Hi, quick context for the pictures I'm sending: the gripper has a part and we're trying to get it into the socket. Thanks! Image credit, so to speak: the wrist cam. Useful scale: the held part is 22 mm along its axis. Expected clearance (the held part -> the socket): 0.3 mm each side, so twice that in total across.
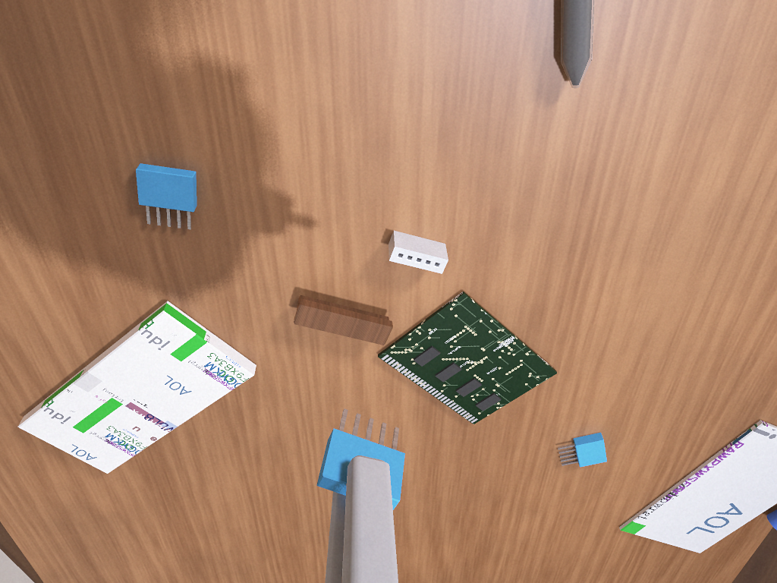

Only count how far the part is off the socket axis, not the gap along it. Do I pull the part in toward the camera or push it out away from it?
Push it out away from the camera, 5.4 mm.
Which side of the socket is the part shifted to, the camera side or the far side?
The camera side, 5.4 mm.
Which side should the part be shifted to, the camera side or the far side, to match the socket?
The far side, 5.4 mm.
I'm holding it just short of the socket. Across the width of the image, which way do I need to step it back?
To the right.
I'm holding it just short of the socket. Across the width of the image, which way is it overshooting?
To the left.
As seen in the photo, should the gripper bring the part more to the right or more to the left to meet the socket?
It should bring it more to the right.
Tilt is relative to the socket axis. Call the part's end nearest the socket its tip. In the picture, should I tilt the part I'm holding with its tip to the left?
Yes
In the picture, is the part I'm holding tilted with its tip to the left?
No
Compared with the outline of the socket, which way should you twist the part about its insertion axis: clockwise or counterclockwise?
Twist it counterclockwise.
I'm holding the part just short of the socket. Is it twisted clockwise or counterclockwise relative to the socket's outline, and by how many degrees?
Clockwise, 4 degrees.
